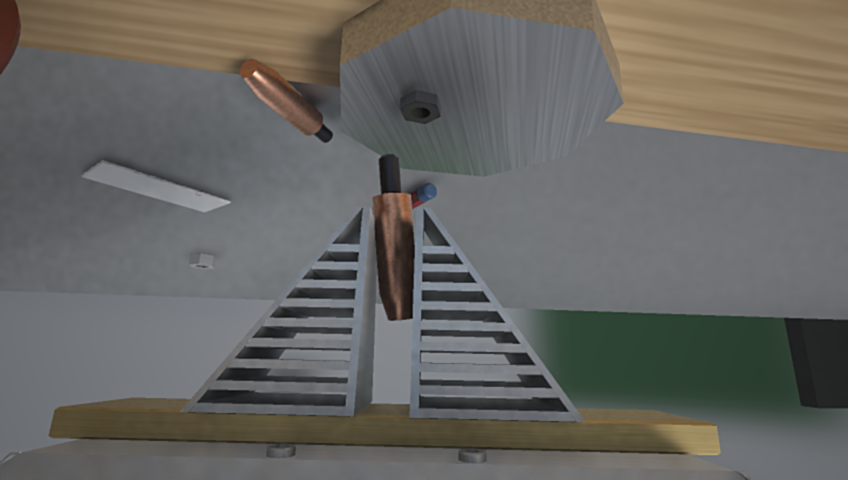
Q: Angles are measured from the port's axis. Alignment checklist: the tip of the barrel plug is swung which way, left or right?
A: left

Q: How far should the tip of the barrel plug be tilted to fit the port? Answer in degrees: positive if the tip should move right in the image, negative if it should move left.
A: +6°

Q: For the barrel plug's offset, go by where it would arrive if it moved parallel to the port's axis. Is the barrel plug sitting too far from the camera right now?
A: No

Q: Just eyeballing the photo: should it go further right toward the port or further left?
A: It should go further right.

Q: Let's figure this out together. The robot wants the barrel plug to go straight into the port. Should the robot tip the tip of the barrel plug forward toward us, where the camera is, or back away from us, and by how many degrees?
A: Back away from us, 10 degrees.

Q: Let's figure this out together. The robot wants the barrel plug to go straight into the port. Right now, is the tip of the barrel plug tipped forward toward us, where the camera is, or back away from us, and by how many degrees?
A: Forward toward us, 10 degrees.
